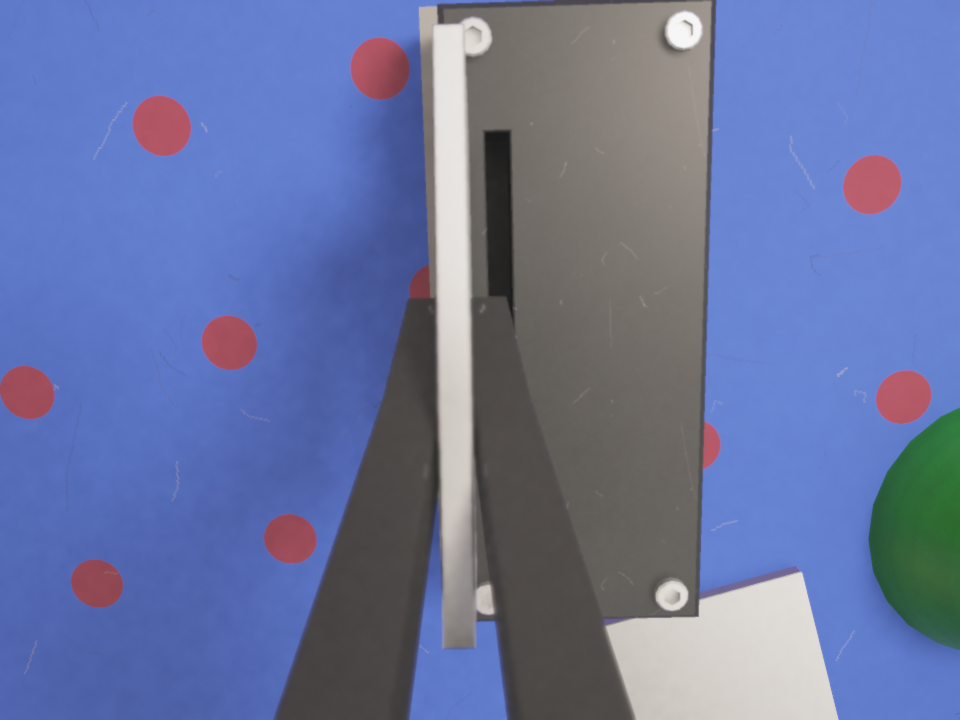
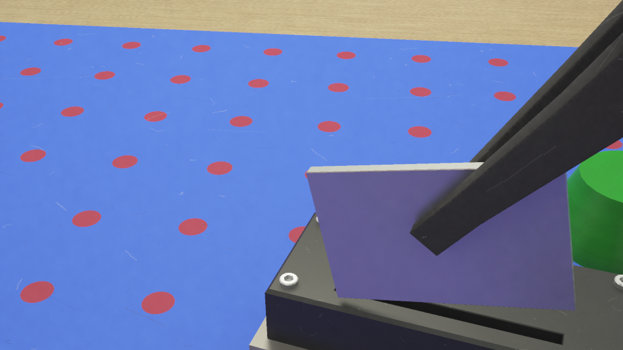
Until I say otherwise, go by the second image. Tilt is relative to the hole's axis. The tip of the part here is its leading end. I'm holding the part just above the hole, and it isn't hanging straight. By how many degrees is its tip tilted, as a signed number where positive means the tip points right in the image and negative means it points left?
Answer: 13°
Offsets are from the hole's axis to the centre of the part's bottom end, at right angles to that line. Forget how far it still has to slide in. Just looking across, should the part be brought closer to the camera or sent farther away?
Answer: farther away
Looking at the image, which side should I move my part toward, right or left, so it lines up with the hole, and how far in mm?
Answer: Left, 1 mm
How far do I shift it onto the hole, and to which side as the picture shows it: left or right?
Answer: 1 mm to the left
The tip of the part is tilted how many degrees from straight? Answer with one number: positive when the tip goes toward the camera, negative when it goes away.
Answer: +3°
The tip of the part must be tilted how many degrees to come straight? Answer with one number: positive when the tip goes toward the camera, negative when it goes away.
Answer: -3°
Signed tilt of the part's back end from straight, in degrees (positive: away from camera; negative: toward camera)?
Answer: +3°
